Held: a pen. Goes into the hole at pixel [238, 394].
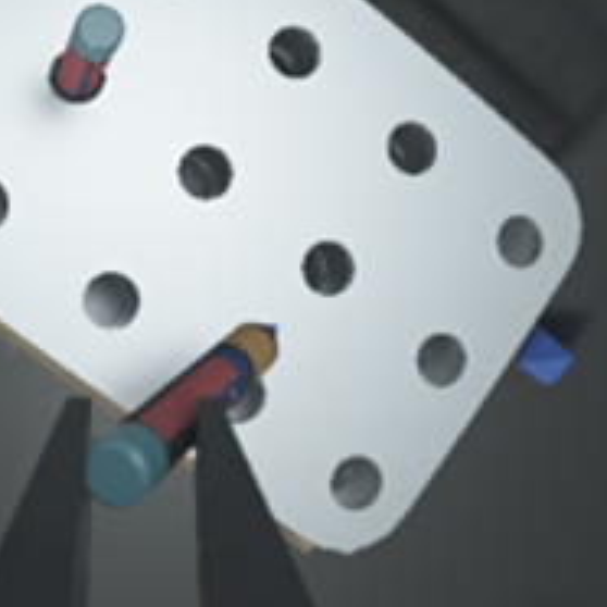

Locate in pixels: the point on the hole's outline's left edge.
[209, 395]

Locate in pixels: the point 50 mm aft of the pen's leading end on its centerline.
[197, 398]

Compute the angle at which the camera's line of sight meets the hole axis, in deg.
15 degrees

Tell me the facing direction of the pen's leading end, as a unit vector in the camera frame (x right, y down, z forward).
[0.37, -0.29, 0.88]

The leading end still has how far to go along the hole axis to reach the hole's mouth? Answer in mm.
Can't tell exactly from nearly end-on: probably 22 to 49 mm. A side view would settle it.

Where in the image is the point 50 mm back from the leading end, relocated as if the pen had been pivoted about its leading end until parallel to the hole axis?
[362, 332]

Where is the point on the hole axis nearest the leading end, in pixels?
[279, 408]

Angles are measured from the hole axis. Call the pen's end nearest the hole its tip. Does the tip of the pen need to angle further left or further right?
Further left

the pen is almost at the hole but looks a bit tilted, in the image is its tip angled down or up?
its tip is angled up.

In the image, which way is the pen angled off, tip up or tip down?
Tip up

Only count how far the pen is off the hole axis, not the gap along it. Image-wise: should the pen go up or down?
Down

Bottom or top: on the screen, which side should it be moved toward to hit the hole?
bottom
